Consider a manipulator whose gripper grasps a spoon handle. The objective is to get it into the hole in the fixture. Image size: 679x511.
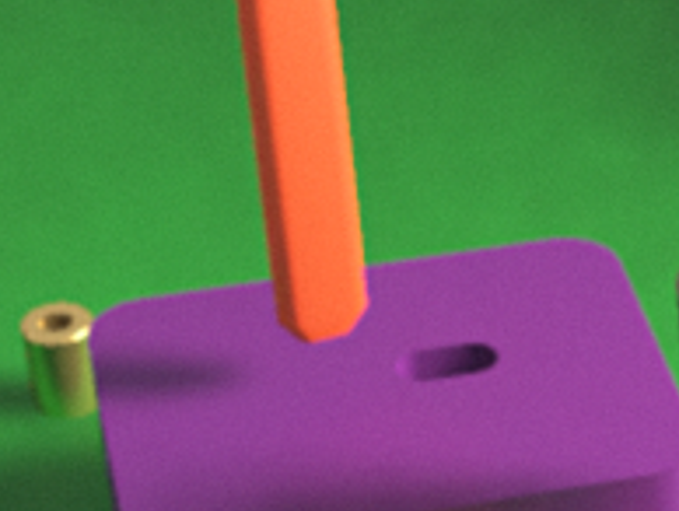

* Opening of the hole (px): (447, 361)
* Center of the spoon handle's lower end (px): (323, 333)
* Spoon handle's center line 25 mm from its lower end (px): (307, 198)
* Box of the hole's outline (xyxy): [396, 342, 498, 381]
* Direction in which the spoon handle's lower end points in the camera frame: [0.02, 0.88, 0.48]
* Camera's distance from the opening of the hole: 53.6 cm
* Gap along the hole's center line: 10.0 mm
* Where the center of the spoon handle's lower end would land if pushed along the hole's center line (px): (328, 381)
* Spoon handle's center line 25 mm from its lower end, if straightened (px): (312, 209)
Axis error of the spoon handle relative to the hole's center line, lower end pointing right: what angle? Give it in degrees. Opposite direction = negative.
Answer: 1
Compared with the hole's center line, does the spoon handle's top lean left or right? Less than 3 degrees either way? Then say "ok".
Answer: ok
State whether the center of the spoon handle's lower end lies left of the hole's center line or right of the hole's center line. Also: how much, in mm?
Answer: 20.6 mm left
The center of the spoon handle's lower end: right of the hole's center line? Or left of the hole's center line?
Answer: Left
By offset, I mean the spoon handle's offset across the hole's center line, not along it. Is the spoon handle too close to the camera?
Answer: Yes.
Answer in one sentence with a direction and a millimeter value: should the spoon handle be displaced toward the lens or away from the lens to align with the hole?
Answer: It should be displaced 3.2 mm away from the lens.
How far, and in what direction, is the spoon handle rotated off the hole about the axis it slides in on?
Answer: 14 degrees counterclockwise
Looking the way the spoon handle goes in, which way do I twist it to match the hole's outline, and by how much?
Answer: Clockwise, 14°
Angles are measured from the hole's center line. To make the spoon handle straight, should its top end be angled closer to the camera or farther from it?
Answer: It should be angled closer to the camera.
